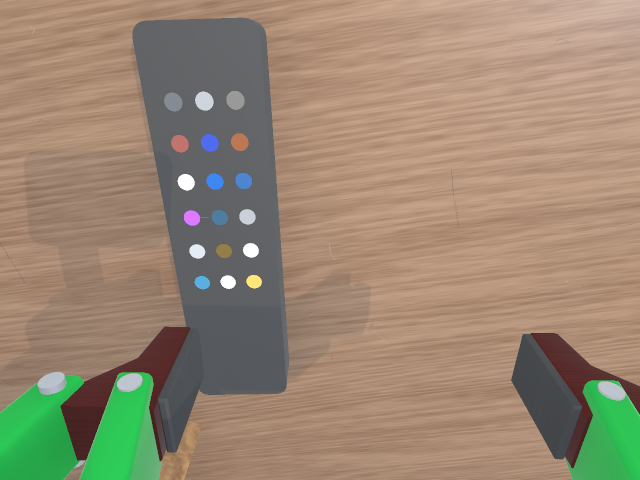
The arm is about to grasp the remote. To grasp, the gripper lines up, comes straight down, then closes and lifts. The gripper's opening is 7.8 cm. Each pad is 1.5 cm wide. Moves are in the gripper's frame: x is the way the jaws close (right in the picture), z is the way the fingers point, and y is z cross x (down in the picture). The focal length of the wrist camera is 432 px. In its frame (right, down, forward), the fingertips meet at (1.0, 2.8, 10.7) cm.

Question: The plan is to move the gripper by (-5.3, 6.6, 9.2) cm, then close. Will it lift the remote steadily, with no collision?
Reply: Yes

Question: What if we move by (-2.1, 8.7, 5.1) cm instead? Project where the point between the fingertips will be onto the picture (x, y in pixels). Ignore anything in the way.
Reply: (292, 435)

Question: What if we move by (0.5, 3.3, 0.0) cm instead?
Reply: (369, 448)

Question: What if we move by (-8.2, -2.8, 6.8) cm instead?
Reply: (125, 168)

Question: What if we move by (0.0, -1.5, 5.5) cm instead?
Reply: (349, 216)

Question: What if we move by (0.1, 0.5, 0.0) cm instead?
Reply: (361, 369)

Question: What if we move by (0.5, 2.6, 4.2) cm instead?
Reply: (360, 336)

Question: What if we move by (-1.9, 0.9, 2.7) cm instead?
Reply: (289, 319)

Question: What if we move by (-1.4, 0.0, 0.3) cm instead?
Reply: (303, 346)
